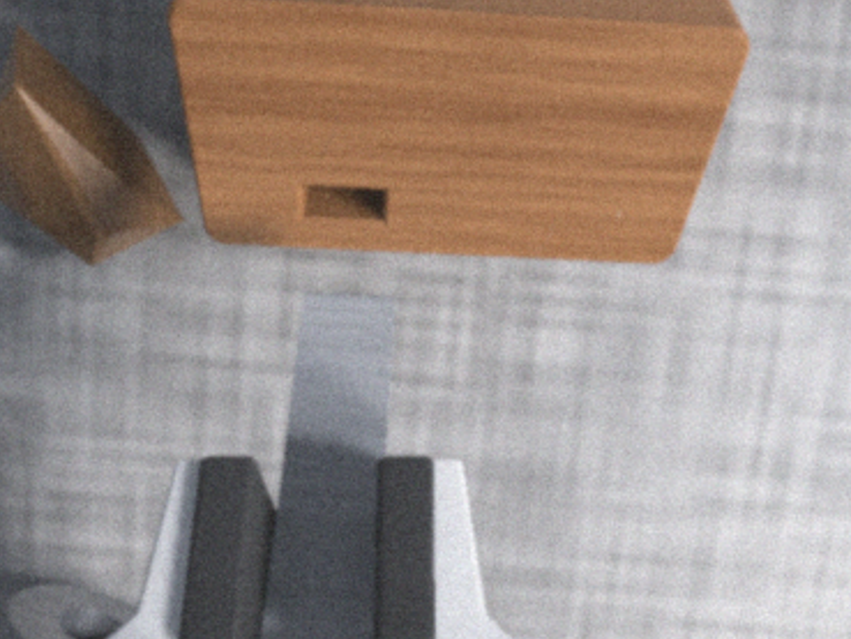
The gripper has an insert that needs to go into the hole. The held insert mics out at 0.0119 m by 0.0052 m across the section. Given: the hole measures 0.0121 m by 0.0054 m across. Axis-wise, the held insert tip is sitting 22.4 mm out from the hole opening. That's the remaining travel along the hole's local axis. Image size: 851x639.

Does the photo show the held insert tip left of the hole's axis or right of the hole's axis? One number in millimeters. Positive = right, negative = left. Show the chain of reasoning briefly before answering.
Tip at [350, 304], hole at [342, 205]
Gap along the axis ≈ 22.4 mm
Pushed straight in, it lands at [357, 202]
Its miss has a component of 14.4 px right
Scale that way ≈ 6.74 px/mm
Offset = 14.4 / 6.74 = 2.1 mm
Final answer: 2.1

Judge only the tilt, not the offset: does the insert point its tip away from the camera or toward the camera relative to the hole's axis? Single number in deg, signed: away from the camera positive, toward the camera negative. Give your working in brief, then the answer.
Tip at [350, 304]
30 mm back along its center line: [331, 511]
If it were straight, that would be at [337, 486]
The difference has a component of 28.5 px away from the camera
At about 5.02 px/mm, that's 28.5 / 5.02 = 5.7 mm
Its back end leans asin(5.7 / 30) = 11° that way, so its tip points toward the camera
Final answer: -11

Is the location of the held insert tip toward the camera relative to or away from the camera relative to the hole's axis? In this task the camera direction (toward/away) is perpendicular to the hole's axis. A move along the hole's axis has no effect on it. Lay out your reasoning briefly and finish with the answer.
Tip at [350, 304], hole at [342, 205]
Gap along the axis ≈ 22.4 mm
Pushed straight in, it lands at [357, 202]
Its miss has a component of 5.2 px toward the camera
Scale that way ≈ 5.71 px/mm
Offset = 5.2 / 5.71 = 0.9 mm
Final answer: Toward

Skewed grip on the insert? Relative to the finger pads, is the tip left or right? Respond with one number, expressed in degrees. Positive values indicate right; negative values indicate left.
2
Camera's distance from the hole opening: 13.2 cm
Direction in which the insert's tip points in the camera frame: [0.04, -0.90, 0.44]
